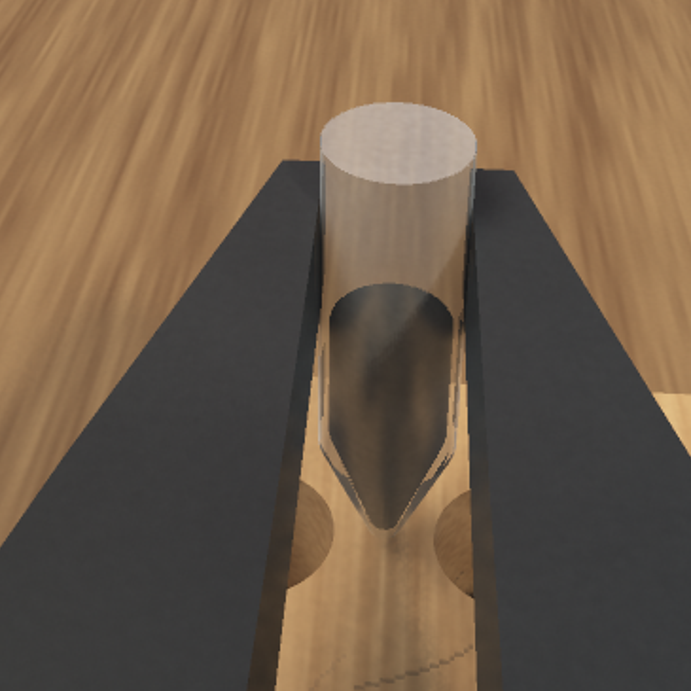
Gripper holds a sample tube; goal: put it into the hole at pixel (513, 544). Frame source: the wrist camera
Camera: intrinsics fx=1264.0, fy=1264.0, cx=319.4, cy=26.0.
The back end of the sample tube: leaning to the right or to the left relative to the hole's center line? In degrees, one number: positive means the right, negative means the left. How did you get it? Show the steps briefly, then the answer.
Tip at (383, 525)
30 mm back along its center line: (395, 218)
If it were straight, that would be at (388, 218)
The difference has a component of 6.7 px to the right
At about 14.08 px/mm, that's 6.7 / 14.08 = 0.5 mm
Its back end leans asin(0.5 / 30) = 1° that way, so its tip points to the left
=> +1
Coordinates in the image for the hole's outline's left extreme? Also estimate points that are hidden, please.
(433, 536)
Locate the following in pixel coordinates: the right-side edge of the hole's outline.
(595, 551)
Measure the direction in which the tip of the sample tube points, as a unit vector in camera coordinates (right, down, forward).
[-0.01, 0.90, 0.44]
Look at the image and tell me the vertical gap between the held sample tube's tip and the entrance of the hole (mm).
2.1 mm
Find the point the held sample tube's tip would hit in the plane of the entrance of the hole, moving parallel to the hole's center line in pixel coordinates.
(383, 544)
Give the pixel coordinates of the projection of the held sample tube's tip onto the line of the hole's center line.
(515, 525)
